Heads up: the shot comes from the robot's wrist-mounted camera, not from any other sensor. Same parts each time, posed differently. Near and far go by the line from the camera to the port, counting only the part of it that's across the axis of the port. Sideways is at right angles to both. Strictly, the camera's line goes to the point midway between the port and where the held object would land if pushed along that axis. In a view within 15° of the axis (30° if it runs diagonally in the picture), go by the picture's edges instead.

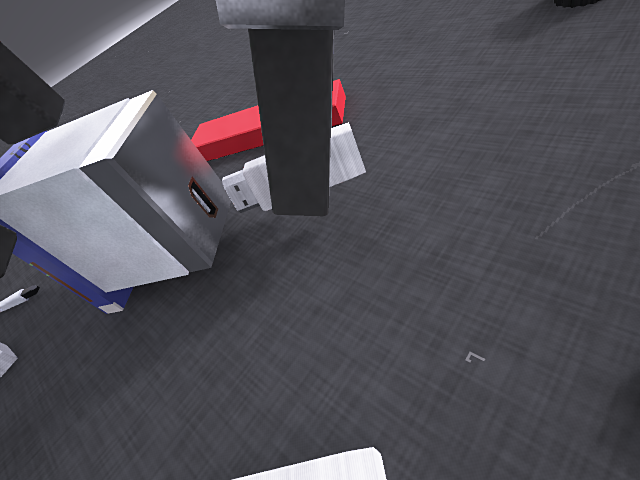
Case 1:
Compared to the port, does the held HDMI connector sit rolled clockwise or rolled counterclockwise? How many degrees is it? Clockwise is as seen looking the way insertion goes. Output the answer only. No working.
Clockwise, 12°
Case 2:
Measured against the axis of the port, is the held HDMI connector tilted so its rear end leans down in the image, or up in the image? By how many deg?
Up, 5°
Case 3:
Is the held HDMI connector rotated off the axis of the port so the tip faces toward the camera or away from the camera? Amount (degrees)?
Toward, 9°
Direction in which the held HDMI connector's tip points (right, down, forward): [-0.93, 0.33, 0.17]

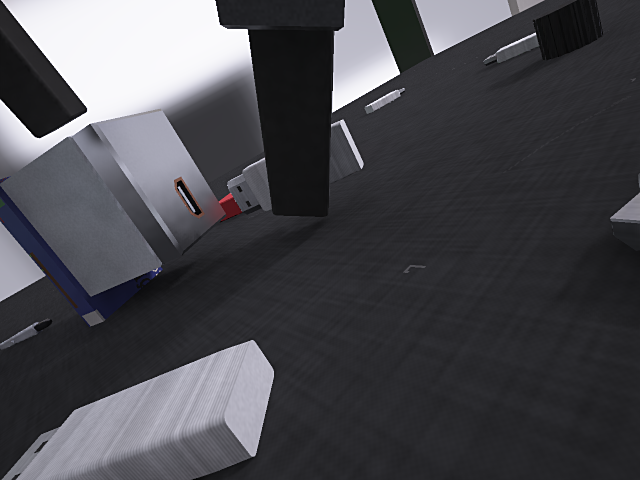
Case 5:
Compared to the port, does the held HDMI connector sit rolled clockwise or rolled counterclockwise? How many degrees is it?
Counterclockwise, 1°
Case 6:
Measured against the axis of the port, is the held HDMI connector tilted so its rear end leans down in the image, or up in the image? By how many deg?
0°
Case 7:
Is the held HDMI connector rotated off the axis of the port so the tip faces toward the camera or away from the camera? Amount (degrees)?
0°
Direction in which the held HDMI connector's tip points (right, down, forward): [-0.87, 0.33, 0.37]

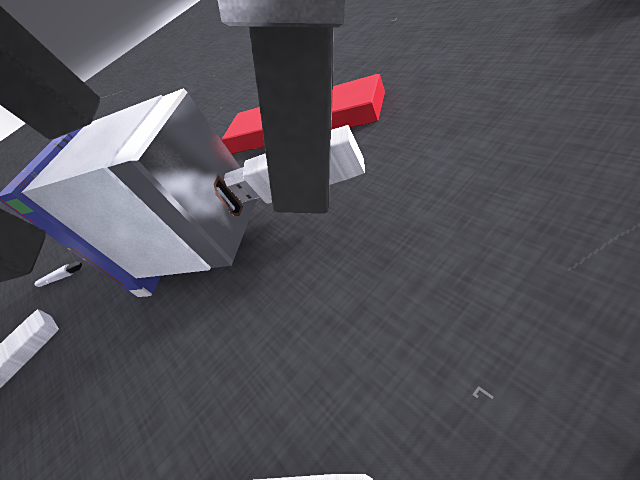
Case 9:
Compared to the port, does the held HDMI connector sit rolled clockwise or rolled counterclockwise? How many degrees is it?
Counterclockwise, 9°
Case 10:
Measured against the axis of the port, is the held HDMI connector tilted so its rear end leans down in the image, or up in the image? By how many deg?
Up, 5°
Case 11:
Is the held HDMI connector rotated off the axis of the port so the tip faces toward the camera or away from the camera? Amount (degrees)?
Toward, 6°
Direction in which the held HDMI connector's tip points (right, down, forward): [-0.92, 0.23, 0.33]

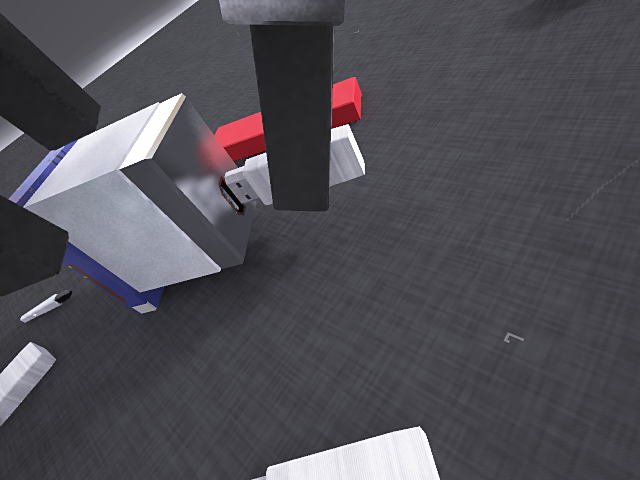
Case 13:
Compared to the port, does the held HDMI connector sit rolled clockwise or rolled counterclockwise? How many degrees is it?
0°
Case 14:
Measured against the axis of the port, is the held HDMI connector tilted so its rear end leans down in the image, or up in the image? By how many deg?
0°
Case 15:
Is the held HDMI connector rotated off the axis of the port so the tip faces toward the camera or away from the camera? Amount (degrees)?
Away, 1°
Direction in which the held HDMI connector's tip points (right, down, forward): [-0.92, 0.23, 0.33]

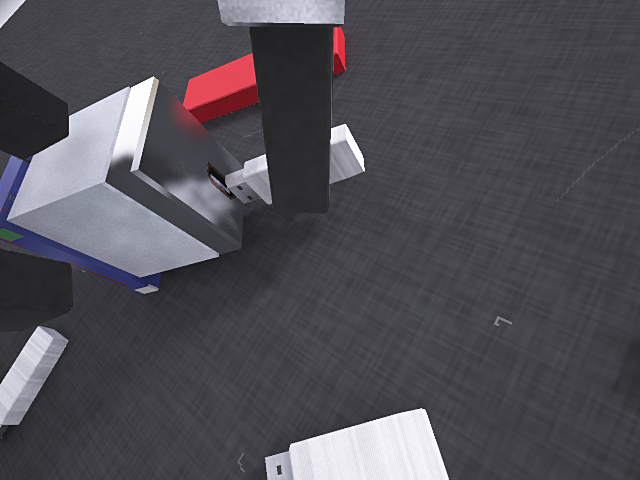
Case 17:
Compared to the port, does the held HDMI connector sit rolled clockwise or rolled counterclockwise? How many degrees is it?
Clockwise, 5°
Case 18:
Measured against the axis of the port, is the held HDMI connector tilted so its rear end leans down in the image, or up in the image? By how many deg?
Up, 1°
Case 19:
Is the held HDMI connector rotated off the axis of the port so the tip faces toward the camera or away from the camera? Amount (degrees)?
Away, 2°
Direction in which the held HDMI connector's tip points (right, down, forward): [-0.90, 0.25, 0.36]

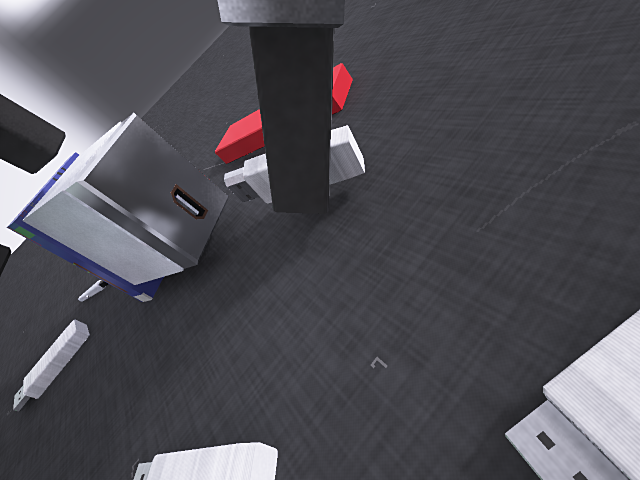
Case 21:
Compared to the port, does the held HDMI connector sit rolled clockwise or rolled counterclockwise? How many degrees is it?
Counterclockwise, 10°
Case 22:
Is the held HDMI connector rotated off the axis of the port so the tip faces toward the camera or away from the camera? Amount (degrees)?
Toward, 15°
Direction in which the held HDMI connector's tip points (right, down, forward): [-0.92, 0.23, 0.33]

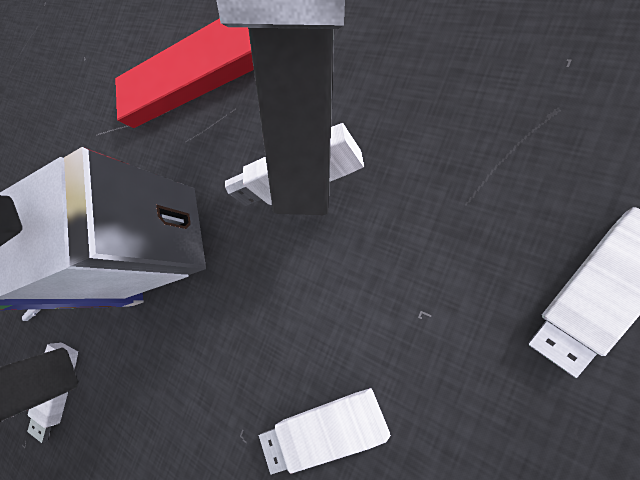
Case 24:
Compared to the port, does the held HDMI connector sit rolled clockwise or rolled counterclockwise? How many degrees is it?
Clockwise, 15°
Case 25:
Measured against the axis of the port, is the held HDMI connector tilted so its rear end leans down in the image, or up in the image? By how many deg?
0°
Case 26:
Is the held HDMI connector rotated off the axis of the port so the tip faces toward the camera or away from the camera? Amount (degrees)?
0°
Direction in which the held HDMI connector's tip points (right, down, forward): [-0.88, 0.30, 0.37]

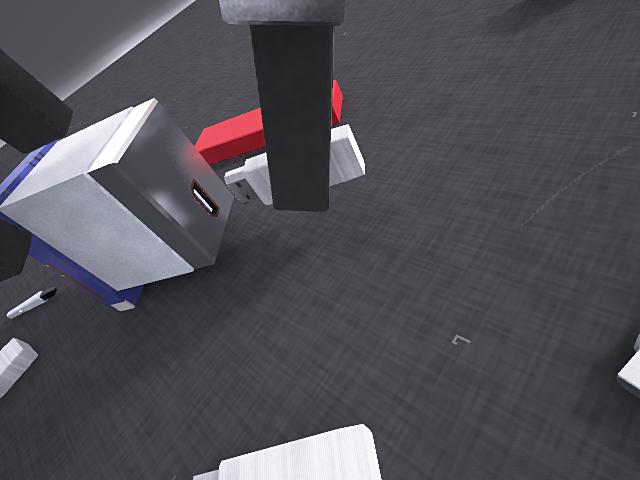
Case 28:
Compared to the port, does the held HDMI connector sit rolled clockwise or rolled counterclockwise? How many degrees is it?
0°
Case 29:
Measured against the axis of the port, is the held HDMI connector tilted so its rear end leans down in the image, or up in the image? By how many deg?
0°
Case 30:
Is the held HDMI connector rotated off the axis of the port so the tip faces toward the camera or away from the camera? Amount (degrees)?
0°
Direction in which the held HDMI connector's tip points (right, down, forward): [-0.92, 0.23, 0.33]
